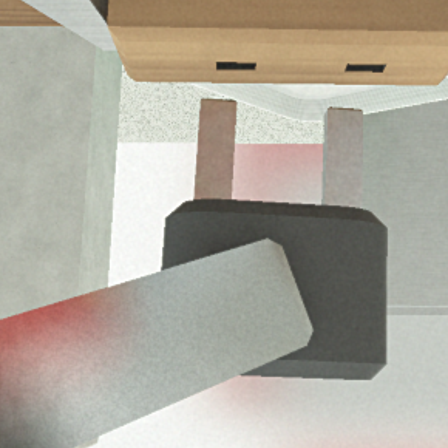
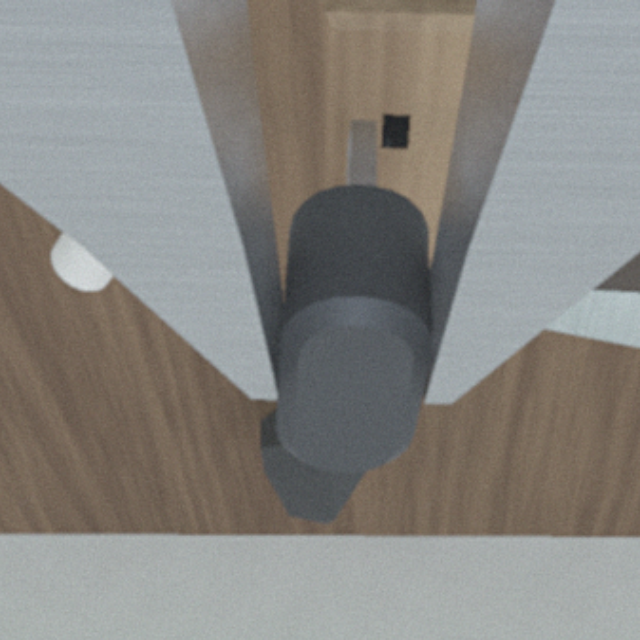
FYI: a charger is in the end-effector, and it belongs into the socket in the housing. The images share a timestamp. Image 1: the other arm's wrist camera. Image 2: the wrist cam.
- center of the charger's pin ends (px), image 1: (281, 105)
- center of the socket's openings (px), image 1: (301, 67)
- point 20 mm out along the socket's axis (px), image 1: (301, 183)
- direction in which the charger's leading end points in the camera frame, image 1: [0.04, -0.96, 0.29]
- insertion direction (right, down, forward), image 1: [0.00, -0.96, 0.28]
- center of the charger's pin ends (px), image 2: (355, 191)
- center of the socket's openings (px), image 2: (392, 185)
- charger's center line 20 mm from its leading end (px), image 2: (353, 277)
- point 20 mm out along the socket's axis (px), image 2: (391, 272)
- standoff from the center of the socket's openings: 5.1 mm
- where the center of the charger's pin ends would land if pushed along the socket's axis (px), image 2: (356, 169)
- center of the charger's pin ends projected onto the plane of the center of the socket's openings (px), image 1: (281, 77)

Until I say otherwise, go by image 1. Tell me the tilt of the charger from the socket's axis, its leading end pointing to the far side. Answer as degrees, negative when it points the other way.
0.5

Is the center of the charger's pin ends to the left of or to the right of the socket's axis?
left

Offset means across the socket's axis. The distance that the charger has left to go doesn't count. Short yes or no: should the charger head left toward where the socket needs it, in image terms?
No

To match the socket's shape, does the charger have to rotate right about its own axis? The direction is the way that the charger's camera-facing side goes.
no

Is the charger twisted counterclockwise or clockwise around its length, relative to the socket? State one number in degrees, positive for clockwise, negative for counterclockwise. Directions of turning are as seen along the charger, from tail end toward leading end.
4.2

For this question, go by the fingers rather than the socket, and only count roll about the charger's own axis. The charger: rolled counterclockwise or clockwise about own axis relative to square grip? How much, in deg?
4.2° clockwise

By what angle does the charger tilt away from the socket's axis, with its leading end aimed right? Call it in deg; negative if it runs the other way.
2.3

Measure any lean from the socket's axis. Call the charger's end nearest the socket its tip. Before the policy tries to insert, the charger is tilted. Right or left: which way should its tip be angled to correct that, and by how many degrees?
Left, 2.3 degrees

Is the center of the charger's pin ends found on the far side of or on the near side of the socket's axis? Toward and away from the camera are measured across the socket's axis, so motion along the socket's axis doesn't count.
far side
